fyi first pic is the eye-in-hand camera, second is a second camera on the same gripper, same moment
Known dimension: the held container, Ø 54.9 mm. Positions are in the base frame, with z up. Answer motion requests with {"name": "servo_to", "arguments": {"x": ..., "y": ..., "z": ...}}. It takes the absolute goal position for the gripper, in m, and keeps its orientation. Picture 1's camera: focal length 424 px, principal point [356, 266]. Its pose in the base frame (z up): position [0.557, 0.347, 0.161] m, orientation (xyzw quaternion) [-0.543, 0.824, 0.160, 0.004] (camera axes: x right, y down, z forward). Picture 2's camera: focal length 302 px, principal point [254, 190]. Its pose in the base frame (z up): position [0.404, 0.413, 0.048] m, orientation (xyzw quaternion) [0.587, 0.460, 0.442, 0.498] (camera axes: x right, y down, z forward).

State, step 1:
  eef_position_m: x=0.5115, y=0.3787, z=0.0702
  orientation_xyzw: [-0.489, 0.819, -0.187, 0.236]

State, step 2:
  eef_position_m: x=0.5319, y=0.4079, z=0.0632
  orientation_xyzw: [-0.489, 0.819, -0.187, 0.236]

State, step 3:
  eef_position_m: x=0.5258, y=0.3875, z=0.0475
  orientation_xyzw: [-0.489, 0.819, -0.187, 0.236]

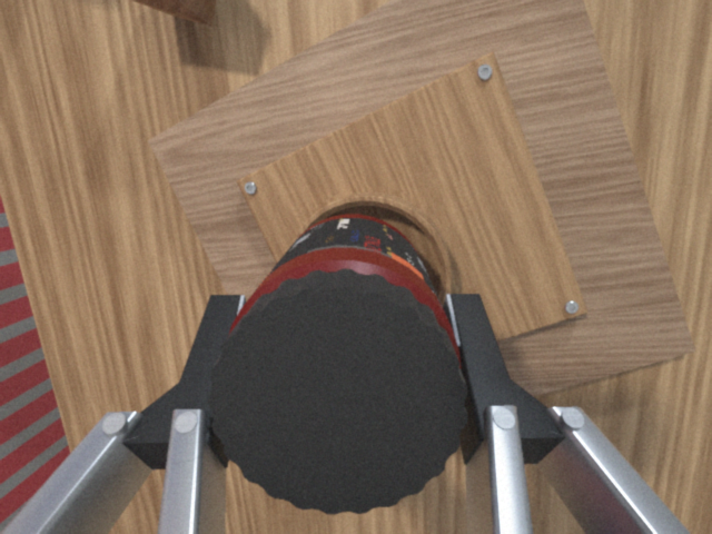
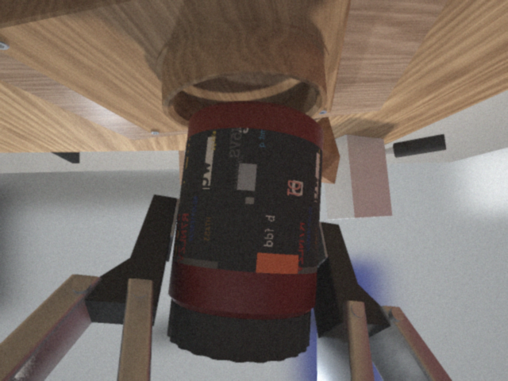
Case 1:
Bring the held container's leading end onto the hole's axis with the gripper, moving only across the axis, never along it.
{"name": "servo_to", "arguments": {"x": 0.5241, "y": 0.3838, "z": 0.0475}}
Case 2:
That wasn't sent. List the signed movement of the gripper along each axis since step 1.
x=0.0143, y=0.0088, z=-0.0227
